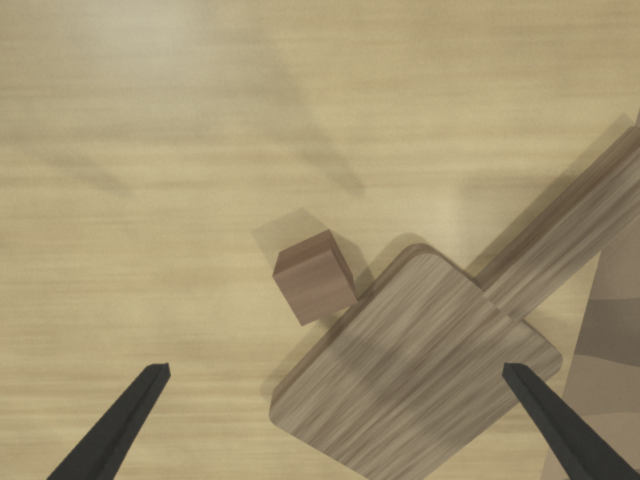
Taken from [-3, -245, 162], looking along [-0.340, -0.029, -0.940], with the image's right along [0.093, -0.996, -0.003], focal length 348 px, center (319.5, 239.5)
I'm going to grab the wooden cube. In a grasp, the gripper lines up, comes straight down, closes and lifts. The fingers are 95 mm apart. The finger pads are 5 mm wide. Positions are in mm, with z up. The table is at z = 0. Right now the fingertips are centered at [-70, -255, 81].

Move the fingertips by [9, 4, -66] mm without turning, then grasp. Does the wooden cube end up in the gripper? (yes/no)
no
